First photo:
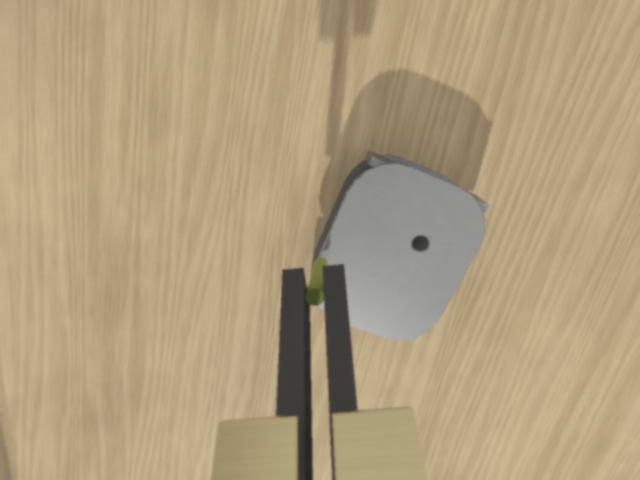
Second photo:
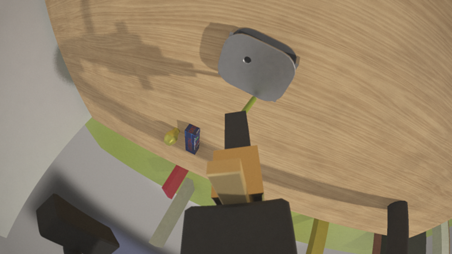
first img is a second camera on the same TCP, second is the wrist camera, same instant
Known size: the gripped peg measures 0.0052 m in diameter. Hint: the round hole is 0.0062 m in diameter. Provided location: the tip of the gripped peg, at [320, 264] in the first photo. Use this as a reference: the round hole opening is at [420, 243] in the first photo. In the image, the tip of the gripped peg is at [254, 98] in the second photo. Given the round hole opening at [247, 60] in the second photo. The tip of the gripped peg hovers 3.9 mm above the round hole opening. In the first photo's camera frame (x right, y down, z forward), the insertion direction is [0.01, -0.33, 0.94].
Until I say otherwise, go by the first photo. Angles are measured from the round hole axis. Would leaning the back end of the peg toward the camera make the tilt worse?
Yes
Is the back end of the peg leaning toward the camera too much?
Yes
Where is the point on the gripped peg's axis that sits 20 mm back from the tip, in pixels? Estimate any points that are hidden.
[318, 278]
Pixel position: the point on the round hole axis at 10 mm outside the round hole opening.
[426, 253]
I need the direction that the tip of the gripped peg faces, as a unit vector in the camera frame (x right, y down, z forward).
[0.04, -0.19, 0.98]
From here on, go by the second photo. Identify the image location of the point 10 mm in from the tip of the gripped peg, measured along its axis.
[249, 104]
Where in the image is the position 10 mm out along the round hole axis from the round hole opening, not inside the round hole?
[243, 65]
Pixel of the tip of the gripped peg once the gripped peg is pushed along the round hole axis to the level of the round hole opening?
[255, 96]
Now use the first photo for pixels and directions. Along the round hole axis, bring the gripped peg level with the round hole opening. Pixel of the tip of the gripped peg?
[320, 260]
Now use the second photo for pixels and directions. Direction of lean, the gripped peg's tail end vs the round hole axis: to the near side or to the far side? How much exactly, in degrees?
6 deg to the far side
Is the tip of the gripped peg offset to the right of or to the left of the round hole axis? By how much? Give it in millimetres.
21.9 mm right
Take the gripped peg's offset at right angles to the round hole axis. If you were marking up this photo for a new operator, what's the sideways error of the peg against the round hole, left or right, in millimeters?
Right, 21.9 mm
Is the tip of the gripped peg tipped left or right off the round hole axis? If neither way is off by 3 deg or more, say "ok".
right
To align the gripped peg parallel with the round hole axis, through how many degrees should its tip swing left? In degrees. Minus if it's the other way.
7
